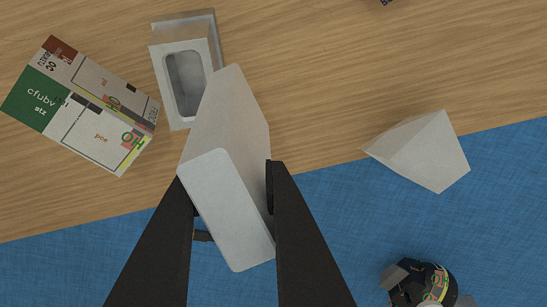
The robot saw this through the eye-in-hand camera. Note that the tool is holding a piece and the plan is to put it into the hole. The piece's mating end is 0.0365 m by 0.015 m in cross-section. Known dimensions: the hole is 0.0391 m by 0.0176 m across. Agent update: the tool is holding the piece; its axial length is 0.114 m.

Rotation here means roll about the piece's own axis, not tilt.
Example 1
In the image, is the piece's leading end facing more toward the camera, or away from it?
Away

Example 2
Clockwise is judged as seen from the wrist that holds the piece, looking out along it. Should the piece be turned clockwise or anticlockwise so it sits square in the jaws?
Clockwise
